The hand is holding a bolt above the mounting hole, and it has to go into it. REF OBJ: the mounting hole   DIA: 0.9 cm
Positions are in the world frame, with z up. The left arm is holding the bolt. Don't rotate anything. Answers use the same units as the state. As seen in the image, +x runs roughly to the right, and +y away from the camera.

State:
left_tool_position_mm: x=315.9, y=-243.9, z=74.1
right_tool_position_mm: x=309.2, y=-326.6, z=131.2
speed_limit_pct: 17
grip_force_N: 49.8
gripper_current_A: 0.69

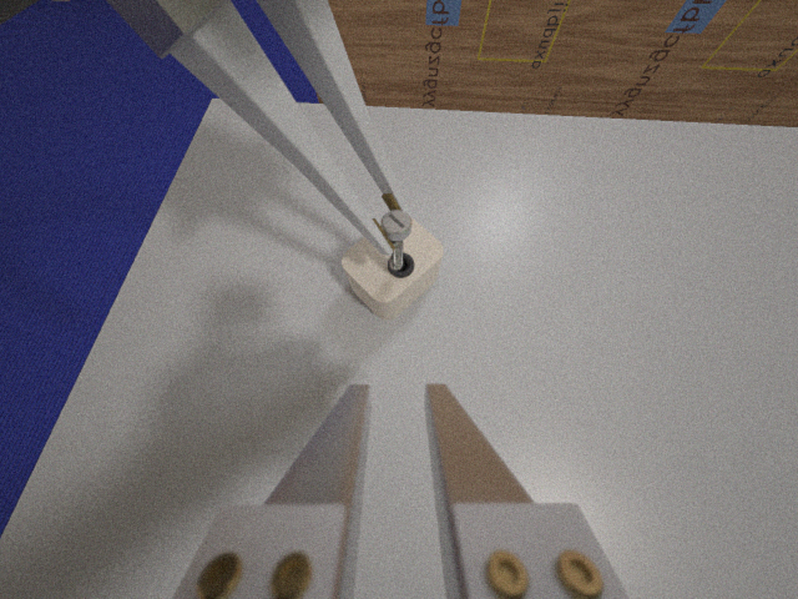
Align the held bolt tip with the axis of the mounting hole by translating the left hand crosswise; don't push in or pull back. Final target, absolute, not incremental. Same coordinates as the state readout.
x=319.3, y=-239.5, z=74.1

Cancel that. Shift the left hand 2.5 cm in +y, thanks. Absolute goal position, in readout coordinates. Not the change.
x=315.9, y=-218.9, z=74.1
